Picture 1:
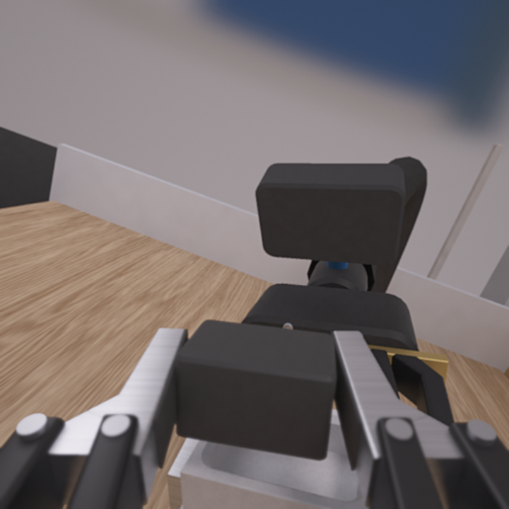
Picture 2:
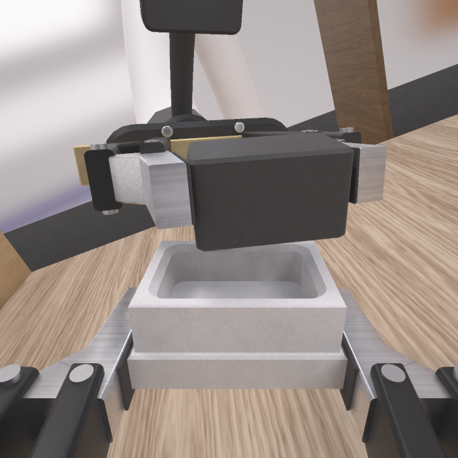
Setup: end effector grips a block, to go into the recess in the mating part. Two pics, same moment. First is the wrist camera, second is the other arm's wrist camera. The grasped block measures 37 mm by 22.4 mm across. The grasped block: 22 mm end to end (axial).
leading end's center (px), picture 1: [256, 419]
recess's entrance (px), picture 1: [287, 441]
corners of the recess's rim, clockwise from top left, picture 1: [236, 400], [361, 424], [358, 498], [203, 460]
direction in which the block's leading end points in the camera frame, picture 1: [-0.05, 0.97, 0.24]
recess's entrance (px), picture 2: [237, 267]
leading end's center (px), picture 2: [264, 226]
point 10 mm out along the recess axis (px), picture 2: [237, 233]
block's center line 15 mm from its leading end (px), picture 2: [263, 172]
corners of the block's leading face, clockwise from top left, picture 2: [199, 217], [315, 206], [343, 237], [200, 251]
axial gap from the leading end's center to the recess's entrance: 9.8 mm
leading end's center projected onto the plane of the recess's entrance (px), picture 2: [263, 258]
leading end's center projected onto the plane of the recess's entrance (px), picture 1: [256, 449]
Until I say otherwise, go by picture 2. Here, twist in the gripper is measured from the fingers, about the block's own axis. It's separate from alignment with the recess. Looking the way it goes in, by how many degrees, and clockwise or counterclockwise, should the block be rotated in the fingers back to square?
It should be rotated 9.5° counterclockwise back to square.
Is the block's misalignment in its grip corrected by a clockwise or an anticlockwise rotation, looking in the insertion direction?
Anticlockwise
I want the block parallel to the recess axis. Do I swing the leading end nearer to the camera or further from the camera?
nearer
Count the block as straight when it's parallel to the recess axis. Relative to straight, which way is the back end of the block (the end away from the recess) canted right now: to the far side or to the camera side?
Camera side
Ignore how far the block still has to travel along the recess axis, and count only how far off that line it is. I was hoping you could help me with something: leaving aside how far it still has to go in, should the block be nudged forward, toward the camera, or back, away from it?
forward
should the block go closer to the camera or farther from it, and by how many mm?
closer to the camera, 5.4 mm
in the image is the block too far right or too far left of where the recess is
too far right
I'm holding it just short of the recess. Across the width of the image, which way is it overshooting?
To the right.
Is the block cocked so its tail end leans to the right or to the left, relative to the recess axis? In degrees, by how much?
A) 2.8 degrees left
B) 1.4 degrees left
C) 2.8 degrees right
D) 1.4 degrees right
A
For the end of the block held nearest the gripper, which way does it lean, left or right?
left
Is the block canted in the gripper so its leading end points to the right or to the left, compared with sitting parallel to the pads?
right
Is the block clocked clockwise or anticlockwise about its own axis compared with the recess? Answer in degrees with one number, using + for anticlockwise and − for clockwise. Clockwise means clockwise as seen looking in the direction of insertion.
+6.7
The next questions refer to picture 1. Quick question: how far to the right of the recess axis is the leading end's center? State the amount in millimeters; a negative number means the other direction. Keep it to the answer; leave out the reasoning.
-8.5
